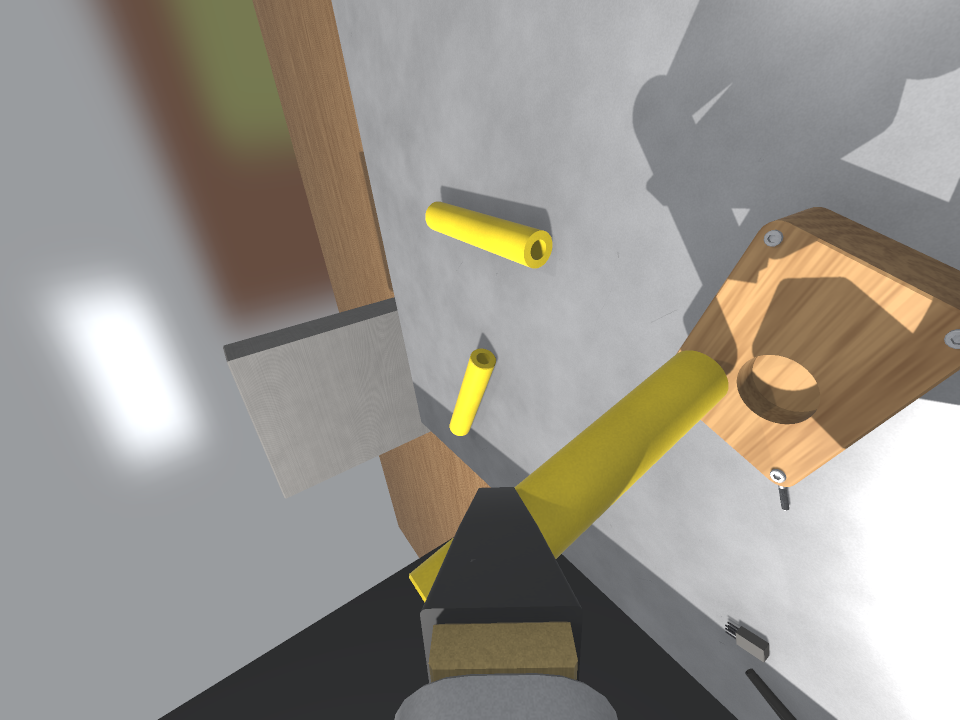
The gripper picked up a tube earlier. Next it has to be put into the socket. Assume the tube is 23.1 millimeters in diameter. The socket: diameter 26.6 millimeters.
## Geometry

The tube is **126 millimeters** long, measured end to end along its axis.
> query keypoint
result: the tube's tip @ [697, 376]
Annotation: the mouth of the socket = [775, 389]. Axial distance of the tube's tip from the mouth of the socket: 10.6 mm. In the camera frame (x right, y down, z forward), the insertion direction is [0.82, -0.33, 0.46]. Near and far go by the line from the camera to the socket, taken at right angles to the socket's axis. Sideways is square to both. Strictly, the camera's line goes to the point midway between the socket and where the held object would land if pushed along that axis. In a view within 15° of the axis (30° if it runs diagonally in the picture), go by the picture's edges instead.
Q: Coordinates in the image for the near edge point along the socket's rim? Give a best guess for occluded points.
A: [808, 371]
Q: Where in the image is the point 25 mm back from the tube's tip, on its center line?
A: [658, 411]
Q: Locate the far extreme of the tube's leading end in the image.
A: [681, 388]
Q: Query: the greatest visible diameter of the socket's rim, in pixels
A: 87
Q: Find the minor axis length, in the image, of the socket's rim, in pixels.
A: 65
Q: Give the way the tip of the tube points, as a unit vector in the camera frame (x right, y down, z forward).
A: [0.78, -0.49, 0.39]
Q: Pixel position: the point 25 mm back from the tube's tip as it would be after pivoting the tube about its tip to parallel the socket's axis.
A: [657, 400]
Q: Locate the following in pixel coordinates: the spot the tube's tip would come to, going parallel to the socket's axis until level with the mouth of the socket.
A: [713, 367]
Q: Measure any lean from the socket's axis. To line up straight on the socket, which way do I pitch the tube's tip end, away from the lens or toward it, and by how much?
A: Away from the lens, 8°
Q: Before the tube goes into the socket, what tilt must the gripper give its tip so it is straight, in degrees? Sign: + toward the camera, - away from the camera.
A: -8°
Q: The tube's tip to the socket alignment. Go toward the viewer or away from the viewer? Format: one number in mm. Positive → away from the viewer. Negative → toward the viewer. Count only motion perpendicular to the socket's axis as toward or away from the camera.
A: -12.7
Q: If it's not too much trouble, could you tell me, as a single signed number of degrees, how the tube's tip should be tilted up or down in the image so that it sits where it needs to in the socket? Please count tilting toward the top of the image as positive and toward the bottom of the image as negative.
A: -7°
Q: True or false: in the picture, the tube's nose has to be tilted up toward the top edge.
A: False
